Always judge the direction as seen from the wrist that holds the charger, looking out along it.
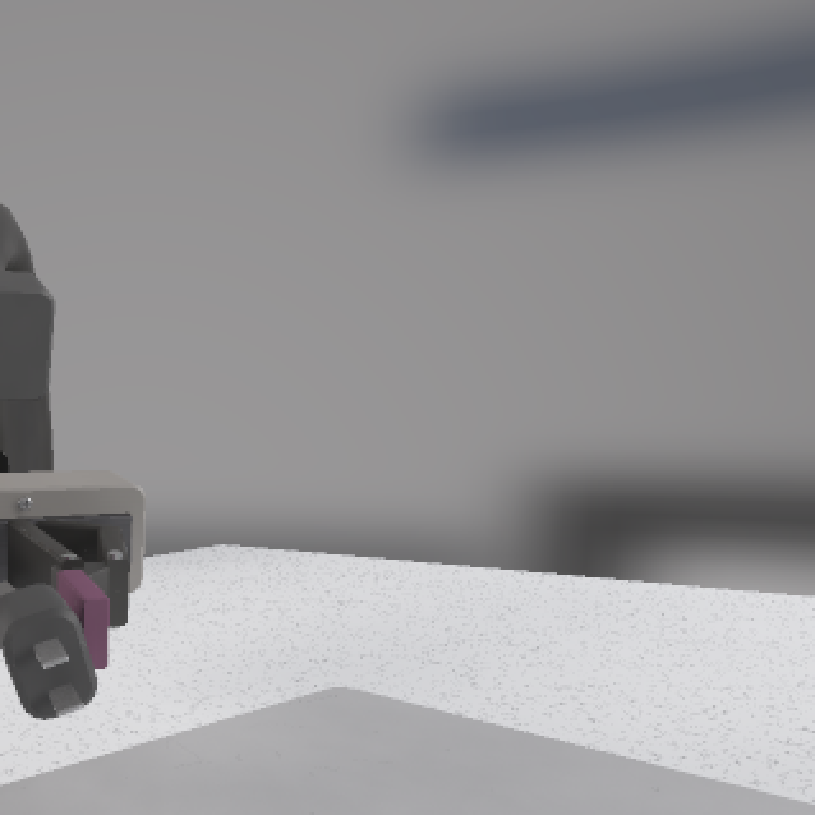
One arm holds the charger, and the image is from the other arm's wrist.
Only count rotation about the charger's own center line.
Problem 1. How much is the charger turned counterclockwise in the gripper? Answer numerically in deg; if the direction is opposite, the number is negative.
-16
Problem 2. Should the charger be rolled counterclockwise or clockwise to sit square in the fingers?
counterclockwise
